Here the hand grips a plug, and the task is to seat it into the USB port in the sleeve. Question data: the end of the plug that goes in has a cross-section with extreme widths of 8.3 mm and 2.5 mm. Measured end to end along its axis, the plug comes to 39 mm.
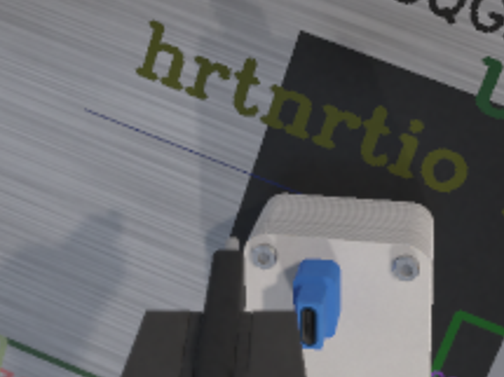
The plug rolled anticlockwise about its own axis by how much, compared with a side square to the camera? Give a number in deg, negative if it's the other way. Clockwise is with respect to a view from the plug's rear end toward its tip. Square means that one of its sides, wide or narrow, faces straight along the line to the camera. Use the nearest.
8

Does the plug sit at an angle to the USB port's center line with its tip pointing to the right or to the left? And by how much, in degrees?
left, 12°

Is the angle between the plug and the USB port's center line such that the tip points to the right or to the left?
left

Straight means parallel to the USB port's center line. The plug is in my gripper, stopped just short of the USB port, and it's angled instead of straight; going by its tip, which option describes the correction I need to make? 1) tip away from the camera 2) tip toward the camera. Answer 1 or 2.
1

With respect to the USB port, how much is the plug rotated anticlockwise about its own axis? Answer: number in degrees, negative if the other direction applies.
-1

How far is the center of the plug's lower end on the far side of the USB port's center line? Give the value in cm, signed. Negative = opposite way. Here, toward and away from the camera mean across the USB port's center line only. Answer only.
-2.6

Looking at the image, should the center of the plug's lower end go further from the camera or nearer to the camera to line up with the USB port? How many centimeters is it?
further, 2.6 cm

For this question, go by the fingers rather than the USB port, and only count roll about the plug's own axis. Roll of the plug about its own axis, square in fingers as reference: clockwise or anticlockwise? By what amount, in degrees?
0°

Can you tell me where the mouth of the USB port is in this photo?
[308, 326]

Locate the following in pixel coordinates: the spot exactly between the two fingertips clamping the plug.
[221, 331]

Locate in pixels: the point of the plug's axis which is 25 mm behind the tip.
[220, 350]

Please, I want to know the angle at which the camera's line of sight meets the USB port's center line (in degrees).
34°

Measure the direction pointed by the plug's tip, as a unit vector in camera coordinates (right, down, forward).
[0.01, -0.34, 0.94]

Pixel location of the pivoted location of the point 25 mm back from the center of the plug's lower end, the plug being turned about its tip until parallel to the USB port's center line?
[192, 331]

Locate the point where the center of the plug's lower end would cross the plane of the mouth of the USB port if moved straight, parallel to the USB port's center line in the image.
[264, 193]

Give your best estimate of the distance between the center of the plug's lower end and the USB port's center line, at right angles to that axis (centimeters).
3.2 cm

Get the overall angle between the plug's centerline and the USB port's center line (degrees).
12°
